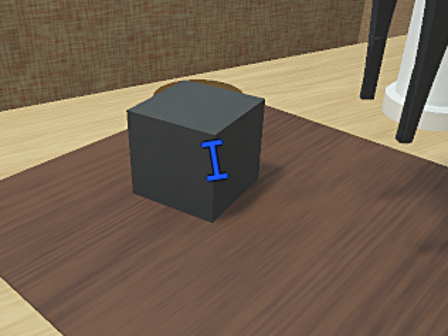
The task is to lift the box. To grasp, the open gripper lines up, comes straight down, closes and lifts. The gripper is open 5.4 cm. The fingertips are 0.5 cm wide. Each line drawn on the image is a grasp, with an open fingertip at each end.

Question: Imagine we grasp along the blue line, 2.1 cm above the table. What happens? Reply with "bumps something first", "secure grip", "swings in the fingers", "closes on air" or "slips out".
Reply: bumps something first
